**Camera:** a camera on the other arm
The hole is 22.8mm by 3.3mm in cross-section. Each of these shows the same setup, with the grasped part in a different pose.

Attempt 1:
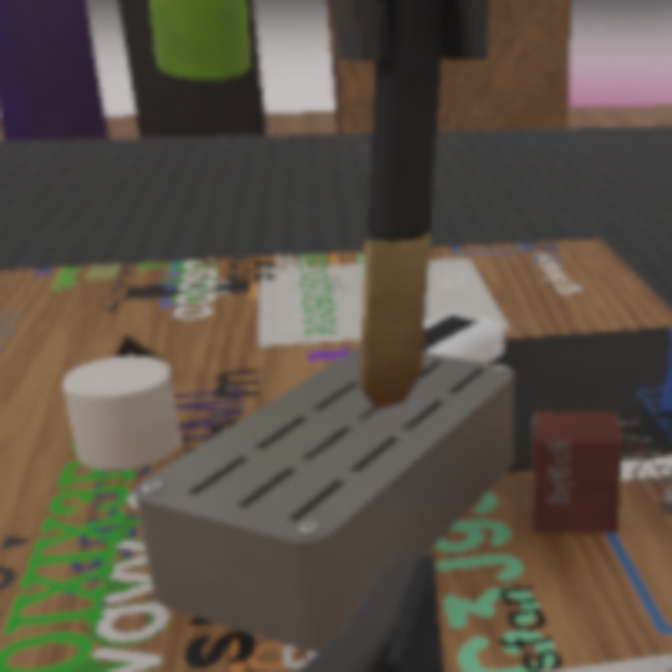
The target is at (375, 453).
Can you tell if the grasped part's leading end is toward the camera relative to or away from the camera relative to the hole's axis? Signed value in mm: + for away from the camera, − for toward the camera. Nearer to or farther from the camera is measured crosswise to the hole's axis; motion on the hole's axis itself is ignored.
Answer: -2.9
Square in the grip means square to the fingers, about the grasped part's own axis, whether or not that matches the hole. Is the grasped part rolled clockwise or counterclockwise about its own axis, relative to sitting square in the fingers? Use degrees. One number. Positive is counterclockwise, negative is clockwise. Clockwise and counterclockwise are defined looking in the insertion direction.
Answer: 26
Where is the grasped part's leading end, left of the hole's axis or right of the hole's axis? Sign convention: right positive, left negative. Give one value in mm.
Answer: 4.7
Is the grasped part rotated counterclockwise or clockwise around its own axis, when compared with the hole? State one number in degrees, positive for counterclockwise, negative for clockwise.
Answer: -16
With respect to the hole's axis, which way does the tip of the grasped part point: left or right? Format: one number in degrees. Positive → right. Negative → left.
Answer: -6

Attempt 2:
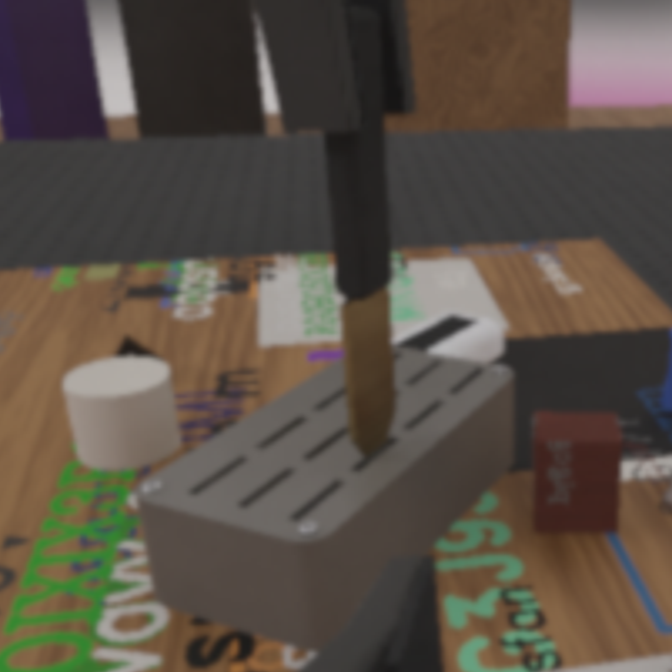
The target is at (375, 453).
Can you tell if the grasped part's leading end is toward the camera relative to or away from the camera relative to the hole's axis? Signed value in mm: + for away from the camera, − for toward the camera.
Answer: 0.0
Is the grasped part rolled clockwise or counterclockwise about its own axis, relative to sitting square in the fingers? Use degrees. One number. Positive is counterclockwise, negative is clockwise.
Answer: 0
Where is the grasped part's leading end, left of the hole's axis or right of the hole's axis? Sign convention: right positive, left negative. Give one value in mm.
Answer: 0.0
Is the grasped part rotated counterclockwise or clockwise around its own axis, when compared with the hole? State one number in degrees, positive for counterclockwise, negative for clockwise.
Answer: 0
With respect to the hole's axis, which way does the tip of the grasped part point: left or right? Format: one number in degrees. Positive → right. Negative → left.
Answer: 0

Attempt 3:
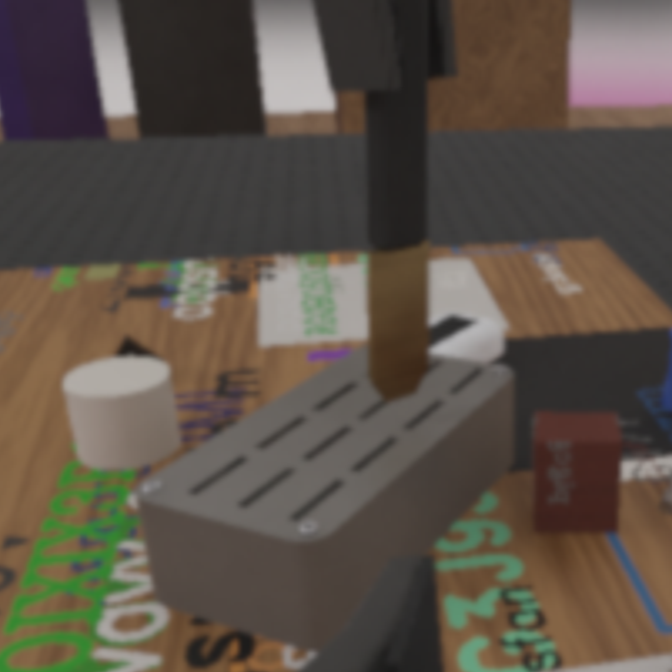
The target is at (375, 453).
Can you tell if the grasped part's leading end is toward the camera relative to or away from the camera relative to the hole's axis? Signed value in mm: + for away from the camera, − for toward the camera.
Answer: 21.2
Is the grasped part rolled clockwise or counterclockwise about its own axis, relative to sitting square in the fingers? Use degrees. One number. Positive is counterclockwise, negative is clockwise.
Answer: -16
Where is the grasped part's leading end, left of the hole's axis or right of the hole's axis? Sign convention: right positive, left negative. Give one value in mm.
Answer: 8.2
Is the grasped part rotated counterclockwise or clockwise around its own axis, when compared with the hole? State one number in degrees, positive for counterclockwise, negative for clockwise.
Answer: -21
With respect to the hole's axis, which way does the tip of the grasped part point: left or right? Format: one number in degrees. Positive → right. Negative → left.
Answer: -2

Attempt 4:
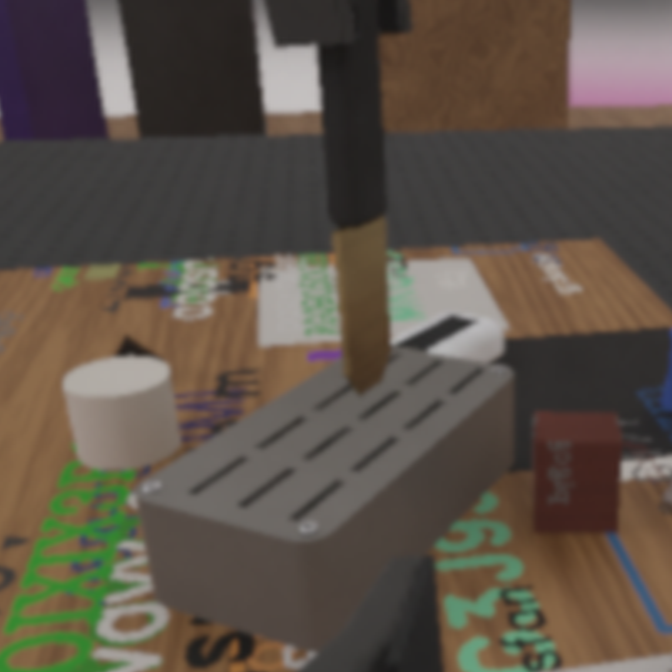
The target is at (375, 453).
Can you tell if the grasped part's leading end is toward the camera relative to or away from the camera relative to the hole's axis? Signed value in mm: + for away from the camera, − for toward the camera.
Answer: 0.1
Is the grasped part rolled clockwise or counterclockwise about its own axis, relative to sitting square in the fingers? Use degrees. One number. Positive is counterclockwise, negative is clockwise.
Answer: 0
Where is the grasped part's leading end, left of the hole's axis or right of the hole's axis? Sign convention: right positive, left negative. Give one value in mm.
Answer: -0.3
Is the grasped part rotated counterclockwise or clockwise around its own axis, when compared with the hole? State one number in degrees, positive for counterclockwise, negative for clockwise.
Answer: 0
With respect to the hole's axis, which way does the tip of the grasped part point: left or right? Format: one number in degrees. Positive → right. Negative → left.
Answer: 0

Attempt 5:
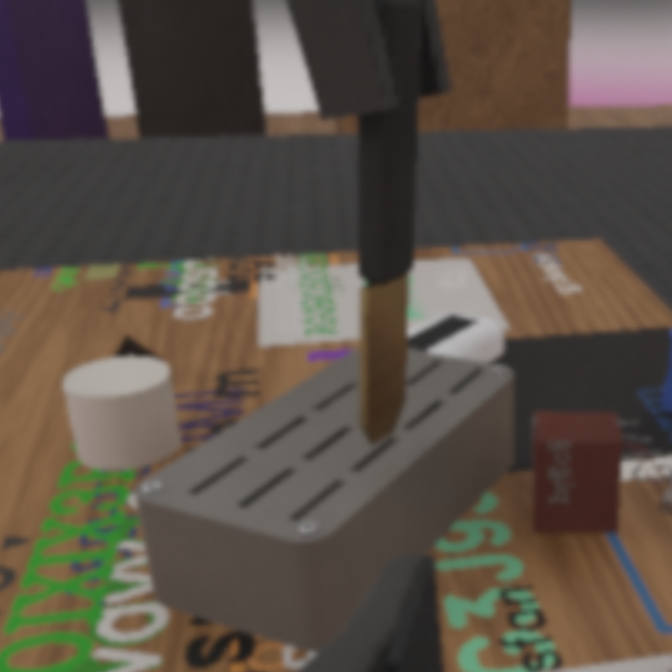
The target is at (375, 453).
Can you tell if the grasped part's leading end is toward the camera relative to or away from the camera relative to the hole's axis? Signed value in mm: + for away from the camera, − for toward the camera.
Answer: -1.2
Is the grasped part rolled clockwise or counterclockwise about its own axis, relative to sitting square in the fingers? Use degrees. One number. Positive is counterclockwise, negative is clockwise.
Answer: 0
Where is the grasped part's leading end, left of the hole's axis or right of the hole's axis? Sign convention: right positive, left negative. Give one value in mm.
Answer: 2.3
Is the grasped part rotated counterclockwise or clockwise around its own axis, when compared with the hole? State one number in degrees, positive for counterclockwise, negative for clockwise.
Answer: 0
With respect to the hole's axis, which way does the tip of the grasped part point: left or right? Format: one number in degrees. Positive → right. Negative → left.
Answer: -4

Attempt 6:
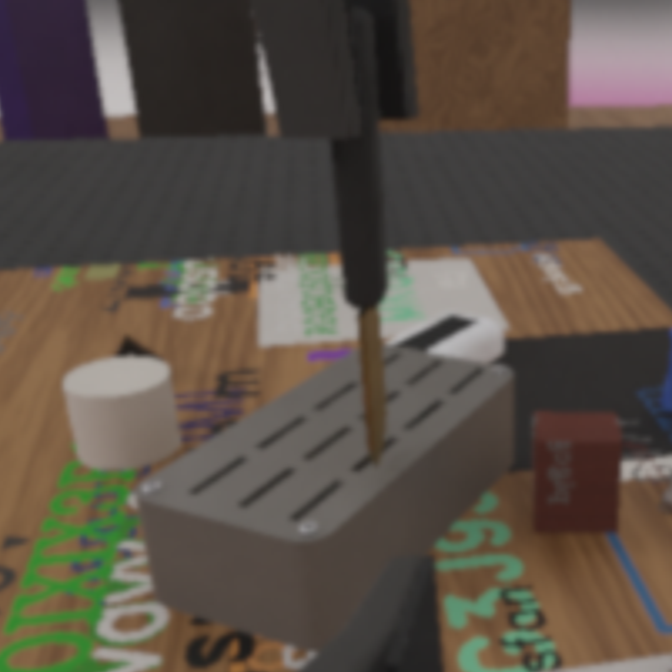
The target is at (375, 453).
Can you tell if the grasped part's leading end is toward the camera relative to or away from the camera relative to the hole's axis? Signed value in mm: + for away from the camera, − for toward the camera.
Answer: -5.9
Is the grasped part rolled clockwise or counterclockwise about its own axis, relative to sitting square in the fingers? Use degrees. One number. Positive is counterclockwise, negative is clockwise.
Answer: 23
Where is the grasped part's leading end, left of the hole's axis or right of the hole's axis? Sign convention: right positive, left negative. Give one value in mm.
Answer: 1.0
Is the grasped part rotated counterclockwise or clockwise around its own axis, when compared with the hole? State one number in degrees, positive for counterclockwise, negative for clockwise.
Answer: 23
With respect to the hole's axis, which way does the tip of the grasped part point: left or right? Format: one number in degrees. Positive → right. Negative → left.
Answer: 1

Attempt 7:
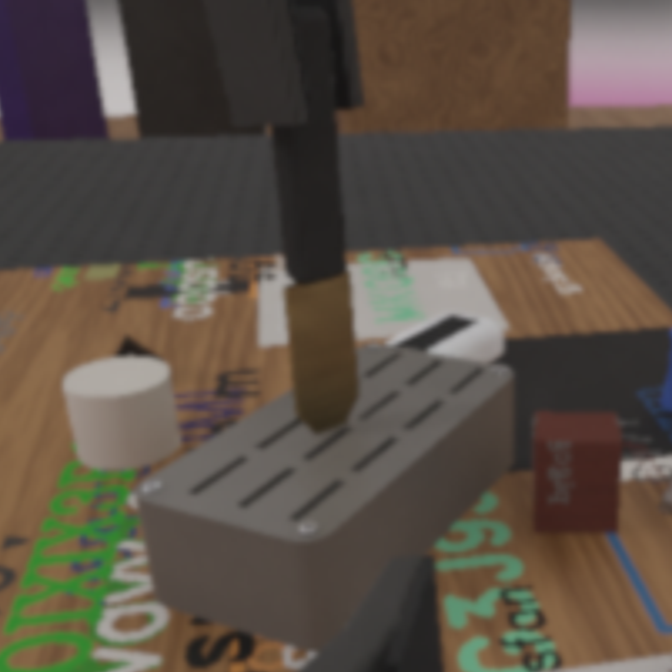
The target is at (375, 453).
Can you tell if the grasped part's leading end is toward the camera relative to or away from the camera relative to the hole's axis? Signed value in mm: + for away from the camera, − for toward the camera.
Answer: 18.0
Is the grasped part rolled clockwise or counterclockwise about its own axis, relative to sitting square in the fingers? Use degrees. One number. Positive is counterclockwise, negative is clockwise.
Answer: -20
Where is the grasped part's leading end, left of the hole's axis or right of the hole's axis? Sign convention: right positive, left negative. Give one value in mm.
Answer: -12.5
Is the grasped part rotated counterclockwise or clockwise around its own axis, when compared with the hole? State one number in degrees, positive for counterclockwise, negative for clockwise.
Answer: -20
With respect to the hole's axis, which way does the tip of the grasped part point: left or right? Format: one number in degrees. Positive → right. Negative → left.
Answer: 0
